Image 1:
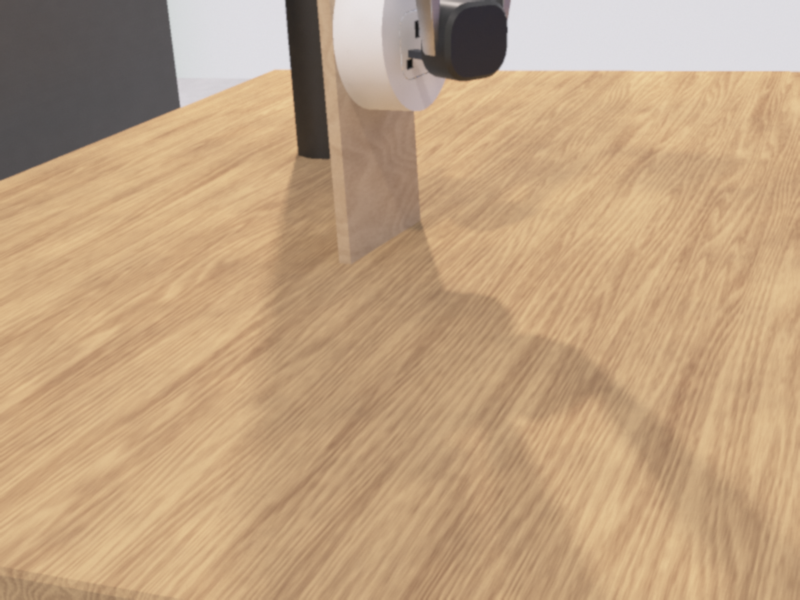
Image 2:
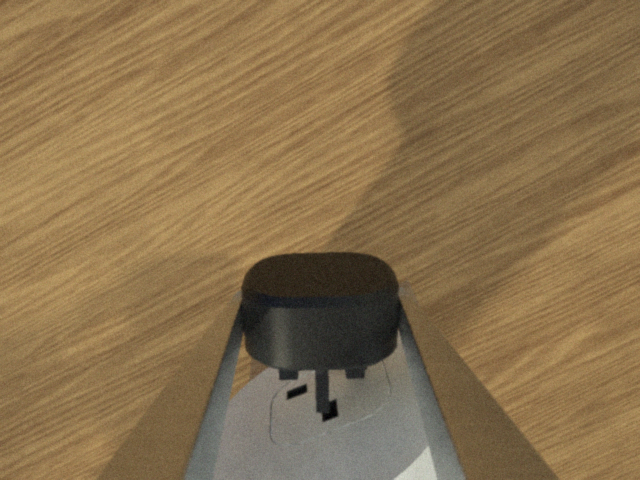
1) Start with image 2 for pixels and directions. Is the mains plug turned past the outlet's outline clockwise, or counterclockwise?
clockwise
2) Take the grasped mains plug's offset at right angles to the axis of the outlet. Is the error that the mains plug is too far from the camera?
No
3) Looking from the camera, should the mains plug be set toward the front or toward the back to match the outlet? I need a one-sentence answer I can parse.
It should be set toward the back.
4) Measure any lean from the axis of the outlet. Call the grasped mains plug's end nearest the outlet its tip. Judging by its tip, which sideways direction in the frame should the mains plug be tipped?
Right
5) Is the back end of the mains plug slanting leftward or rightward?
It slants rightward.
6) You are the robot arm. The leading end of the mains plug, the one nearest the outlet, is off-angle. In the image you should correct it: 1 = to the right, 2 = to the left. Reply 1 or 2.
1
